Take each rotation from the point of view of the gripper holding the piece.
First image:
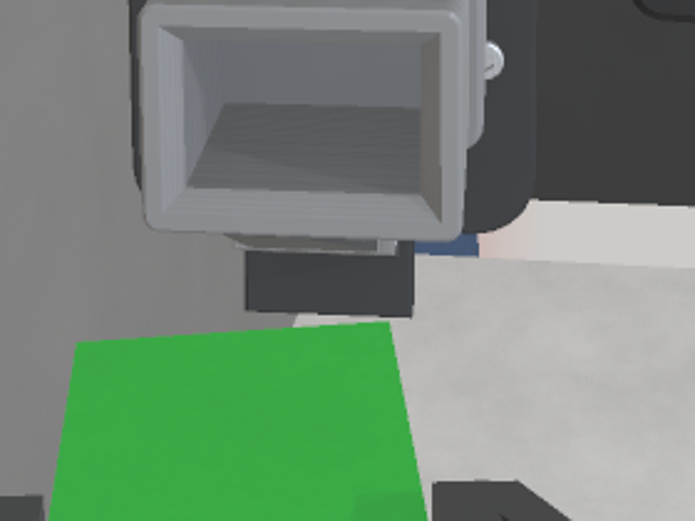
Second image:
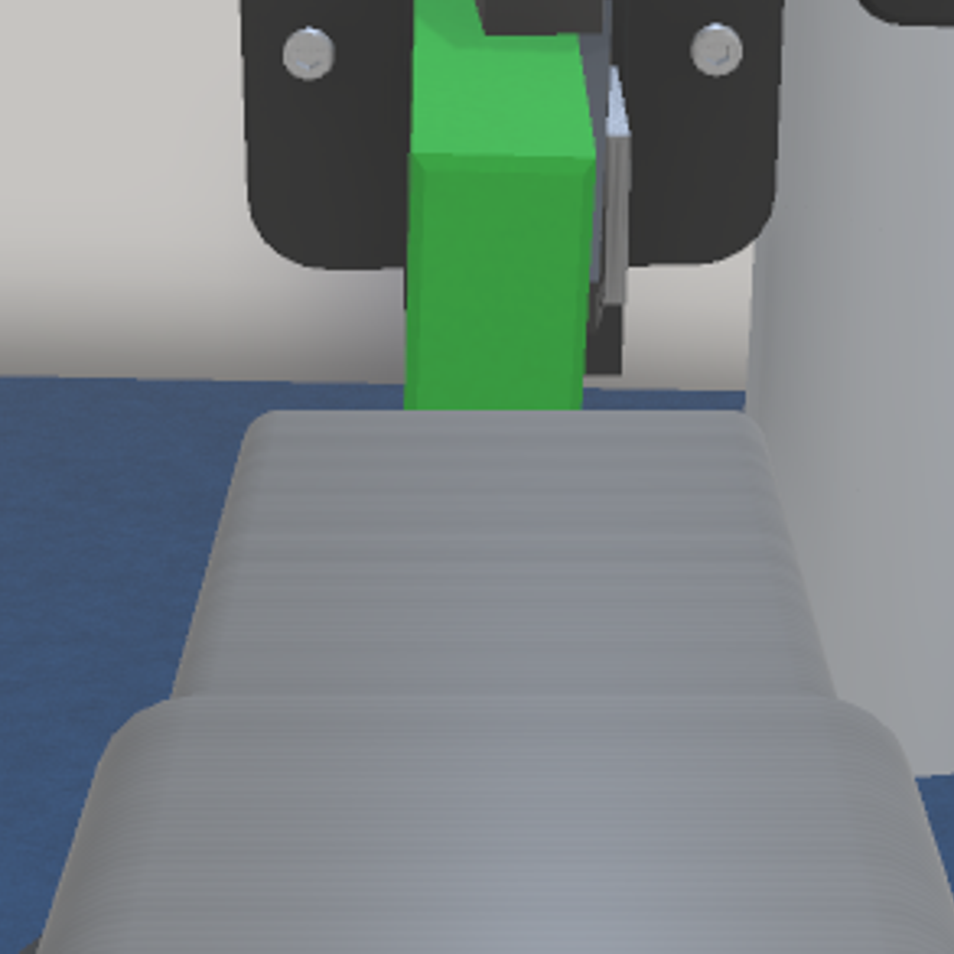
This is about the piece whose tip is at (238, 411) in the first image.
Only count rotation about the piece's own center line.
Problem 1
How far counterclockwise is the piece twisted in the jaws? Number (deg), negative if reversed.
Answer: 2.3
